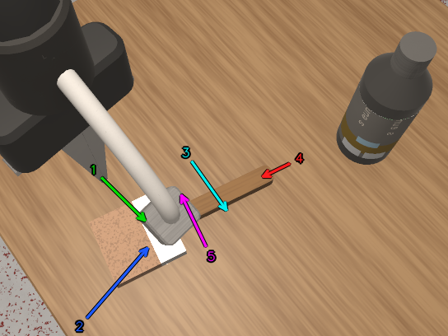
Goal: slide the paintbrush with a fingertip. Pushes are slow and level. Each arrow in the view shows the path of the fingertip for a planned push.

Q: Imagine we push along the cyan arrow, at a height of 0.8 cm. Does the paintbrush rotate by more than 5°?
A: Yes

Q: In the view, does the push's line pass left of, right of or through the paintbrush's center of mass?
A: Right of it

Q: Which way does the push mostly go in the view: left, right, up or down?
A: down

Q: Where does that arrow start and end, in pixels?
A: From (192, 161) to (226, 209)
